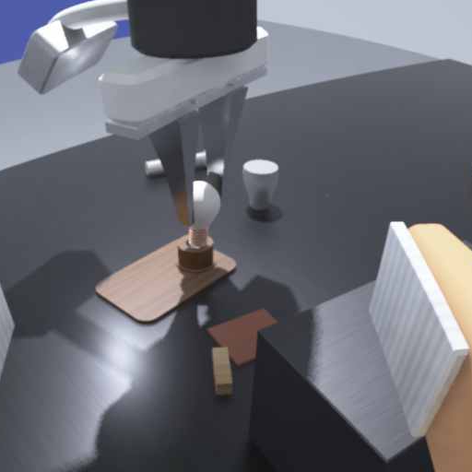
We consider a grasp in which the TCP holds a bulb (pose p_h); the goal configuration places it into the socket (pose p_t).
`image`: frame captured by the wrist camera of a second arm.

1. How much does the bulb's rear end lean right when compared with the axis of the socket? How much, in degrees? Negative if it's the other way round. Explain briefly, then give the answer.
Leading end at [198, 243]
30 mm back along its center line: [199, 198]
If it were straight, that would be at [197, 200]
The difference has a component of 2.0 px right
At about 1.69 px/mm, that's 2.0 / 1.69 = 1.2 mm
Its rear end leans asin(1.2 / 30) = 2° that way, so its leading end points left
Answer: 2

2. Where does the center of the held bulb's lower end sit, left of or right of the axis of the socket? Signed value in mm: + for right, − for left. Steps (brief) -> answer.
Leading end at [198, 243], socket at [195, 242]
Gap along the axis ≈ 2.2 mm
Pushed straight in, it lands at [198, 246]
Its miss has a component of 2.8 px right
Scale that way ≈ 1.6 px/mm
Offset = 2.8 / 1.6 = 1.7 mm
Answer: 1.7

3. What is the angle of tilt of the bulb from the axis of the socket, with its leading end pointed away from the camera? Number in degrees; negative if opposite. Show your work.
Leading end at [198, 243]
30 mm back along its center line: [199, 198]
If it were straight, that would be at [197, 200]
The difference has a component of 2.3 px away from the camera
At about 0.77 px/mm, that's 2.3 / 0.77 = 3.0 mm
Its rear end leans asin(3.0 / 30) = 6° that way, so its leading end points towards the camera
Answer: -6

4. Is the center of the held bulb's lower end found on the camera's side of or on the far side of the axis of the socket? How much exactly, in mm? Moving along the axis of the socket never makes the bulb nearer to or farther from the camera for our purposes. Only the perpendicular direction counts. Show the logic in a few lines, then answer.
Leading end at [198, 243], socket at [195, 242]
Gap along the axis ≈ 2.2 mm
Pushed straight in, it lands at [198, 246]
Its miss has a component of 3.5 px towards the camera
Scale that way ≈ 0.85 px/mm
Offset = 3.5 / 0.85 = 4.1 mm
Answer: Camera's side, 4.1 mm

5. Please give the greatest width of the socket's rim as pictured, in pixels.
20 px

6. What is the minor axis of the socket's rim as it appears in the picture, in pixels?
10 px

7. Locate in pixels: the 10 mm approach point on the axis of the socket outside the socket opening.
[195, 229]

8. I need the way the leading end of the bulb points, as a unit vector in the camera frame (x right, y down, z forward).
[0.01, 0.86, 0.50]
